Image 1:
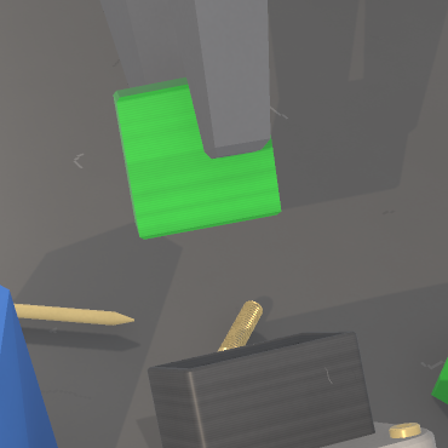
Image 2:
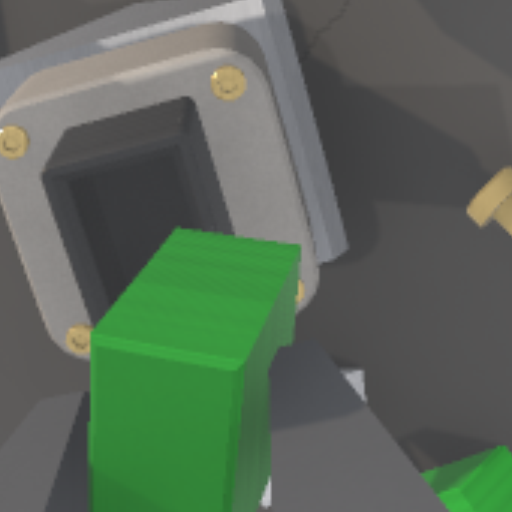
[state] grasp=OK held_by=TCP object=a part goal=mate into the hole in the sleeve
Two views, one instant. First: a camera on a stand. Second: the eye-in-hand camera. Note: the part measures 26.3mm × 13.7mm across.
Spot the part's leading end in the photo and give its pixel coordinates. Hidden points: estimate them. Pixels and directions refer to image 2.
(232,340)
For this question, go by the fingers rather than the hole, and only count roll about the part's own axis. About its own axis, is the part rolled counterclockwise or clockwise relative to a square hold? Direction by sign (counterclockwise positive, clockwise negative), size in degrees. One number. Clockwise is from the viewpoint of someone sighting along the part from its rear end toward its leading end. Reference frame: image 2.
-19.0
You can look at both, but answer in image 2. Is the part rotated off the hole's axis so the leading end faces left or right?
Right
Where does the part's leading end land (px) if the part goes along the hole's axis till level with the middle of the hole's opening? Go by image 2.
(234,253)
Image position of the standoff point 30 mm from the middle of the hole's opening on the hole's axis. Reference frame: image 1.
(217,186)
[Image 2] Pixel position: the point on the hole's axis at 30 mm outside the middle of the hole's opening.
(123,374)
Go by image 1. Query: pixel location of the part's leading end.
(206,220)
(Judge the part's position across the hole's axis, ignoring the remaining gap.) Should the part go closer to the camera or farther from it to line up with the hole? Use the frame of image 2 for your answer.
Farther
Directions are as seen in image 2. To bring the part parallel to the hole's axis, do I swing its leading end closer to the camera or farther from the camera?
Farther
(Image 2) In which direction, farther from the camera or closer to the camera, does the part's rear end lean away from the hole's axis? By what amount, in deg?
Farther, 1.8°
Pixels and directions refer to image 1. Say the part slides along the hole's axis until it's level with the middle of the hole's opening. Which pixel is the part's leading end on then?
(231,347)
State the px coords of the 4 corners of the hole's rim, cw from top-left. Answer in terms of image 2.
(65,185), (171,157), (226,336), (125,359)
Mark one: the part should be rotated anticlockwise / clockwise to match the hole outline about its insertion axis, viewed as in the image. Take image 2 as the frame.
anticlockwise
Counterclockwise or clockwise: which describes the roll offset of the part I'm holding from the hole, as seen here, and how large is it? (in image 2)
Clockwise, 18.5°.
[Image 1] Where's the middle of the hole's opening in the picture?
(249,349)
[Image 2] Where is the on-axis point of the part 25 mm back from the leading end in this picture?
(163,465)
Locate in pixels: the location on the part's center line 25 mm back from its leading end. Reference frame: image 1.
(186,89)
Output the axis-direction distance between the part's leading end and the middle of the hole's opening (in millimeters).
24.7 mm
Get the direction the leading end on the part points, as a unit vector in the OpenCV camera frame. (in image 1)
[0.19, 0.94, 0.29]
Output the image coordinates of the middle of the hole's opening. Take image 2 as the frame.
(147,263)
